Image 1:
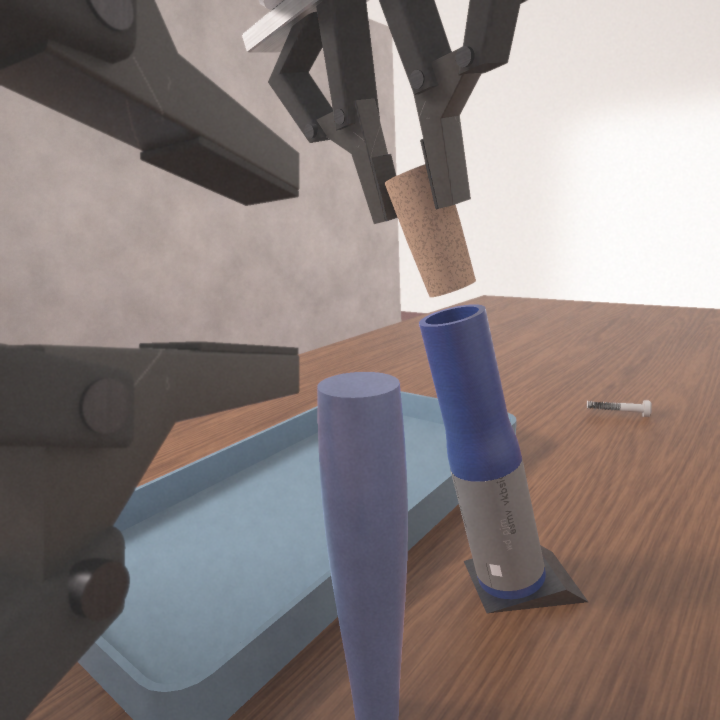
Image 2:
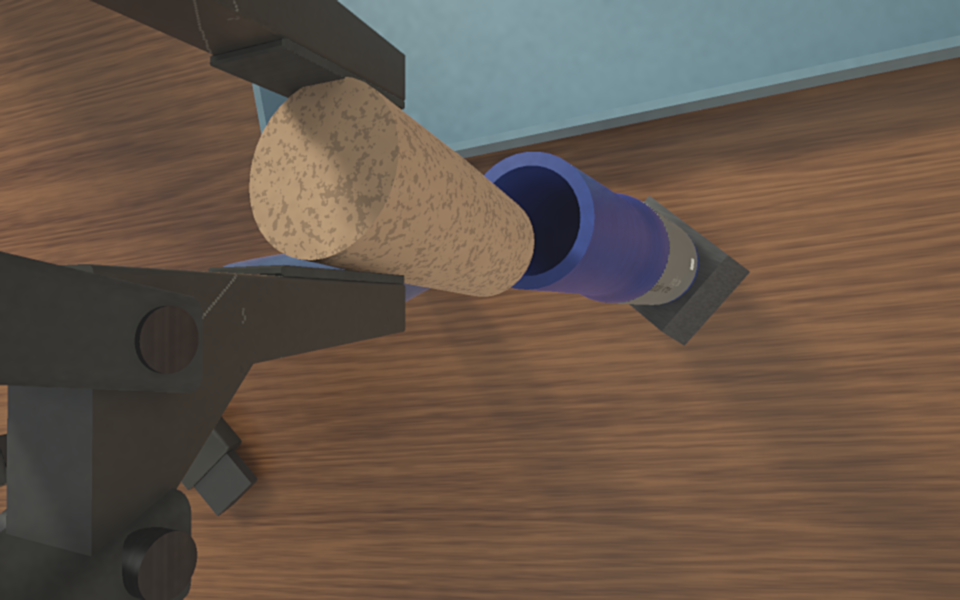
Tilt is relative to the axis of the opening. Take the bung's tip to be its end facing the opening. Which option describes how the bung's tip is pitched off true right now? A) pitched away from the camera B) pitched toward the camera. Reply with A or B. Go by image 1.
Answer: B
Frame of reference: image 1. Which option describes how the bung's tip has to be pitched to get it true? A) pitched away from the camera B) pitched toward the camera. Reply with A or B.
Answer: A
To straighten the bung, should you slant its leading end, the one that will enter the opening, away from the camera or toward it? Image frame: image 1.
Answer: away
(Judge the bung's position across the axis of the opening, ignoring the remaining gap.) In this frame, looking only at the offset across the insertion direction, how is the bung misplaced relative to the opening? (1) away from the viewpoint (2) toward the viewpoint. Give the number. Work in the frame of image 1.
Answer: 2
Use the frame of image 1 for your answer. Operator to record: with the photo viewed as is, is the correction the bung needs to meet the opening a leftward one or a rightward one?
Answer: Leftward
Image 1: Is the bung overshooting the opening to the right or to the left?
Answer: right
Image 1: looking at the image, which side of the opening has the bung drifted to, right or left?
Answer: right
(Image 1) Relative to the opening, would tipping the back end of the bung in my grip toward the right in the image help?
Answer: Yes
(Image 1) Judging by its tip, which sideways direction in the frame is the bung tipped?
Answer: Right
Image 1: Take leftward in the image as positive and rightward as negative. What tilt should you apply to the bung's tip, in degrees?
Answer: 6°
